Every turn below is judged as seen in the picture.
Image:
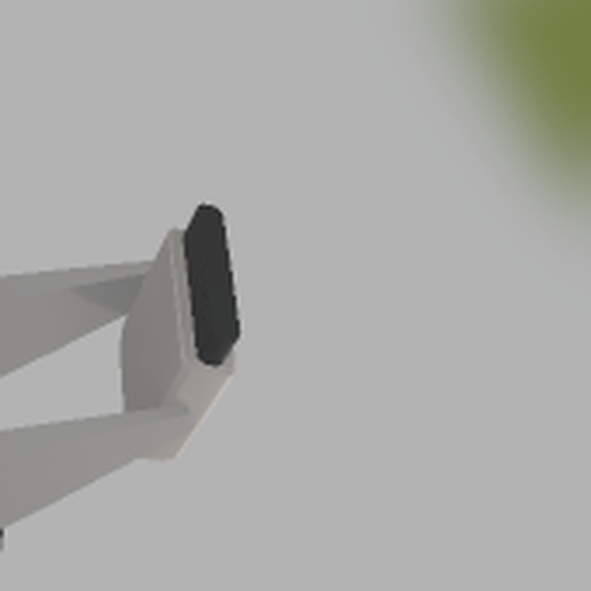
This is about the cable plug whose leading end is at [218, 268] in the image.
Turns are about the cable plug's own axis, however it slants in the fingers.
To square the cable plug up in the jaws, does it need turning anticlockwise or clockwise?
Clockwise
